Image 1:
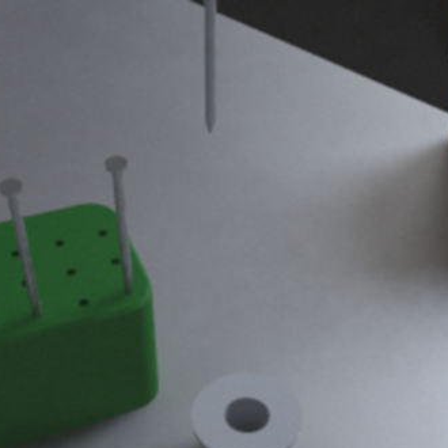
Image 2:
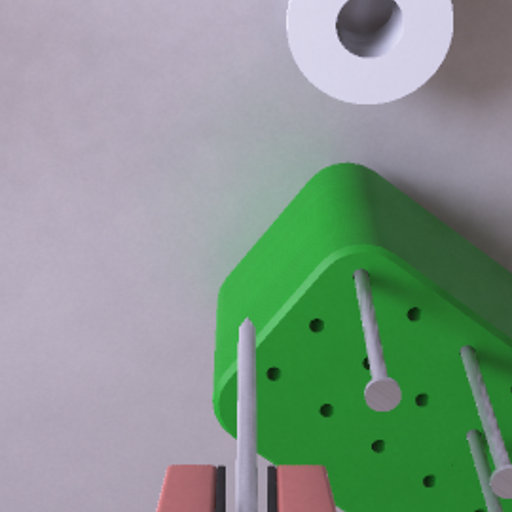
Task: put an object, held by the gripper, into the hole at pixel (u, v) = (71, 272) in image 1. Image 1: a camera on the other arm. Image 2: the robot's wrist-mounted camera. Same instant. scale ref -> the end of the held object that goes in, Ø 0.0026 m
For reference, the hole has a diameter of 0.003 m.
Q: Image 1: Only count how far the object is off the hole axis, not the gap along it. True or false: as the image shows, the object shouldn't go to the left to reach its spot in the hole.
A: False
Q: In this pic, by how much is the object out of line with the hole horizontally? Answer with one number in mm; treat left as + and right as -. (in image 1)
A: -39.6 mm
